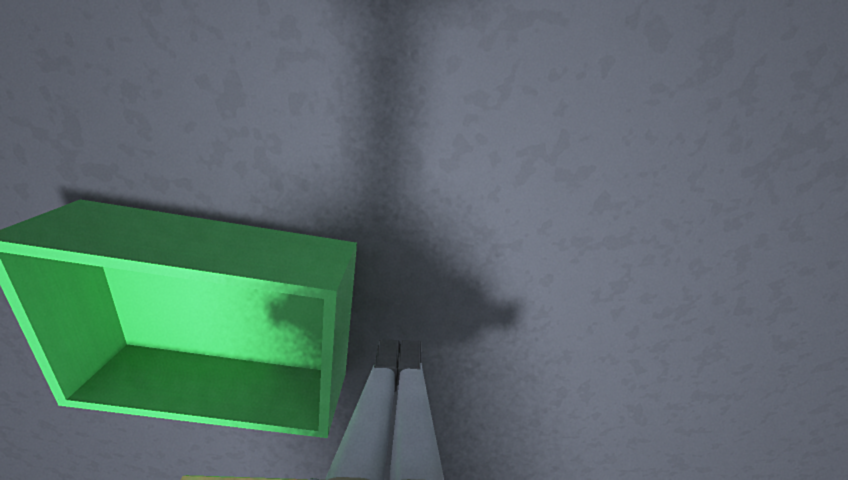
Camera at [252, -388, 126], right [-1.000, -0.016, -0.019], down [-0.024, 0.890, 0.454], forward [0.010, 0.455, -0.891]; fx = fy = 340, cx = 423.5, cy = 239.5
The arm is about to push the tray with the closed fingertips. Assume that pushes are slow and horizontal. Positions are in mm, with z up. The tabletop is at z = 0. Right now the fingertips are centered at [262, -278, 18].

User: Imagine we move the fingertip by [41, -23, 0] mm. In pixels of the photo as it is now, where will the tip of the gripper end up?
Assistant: [297, 305]

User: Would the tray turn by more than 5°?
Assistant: Yes

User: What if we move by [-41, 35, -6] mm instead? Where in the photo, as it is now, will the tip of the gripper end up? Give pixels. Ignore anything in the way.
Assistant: [485, 397]

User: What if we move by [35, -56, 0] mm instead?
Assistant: [300, 233]

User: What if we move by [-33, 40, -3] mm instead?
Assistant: [468, 409]

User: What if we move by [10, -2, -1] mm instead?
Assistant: [376, 346]

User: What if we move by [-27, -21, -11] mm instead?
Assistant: [464, 297]

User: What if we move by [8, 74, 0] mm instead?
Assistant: [388, 454]

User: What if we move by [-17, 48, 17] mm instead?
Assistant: [435, 459]
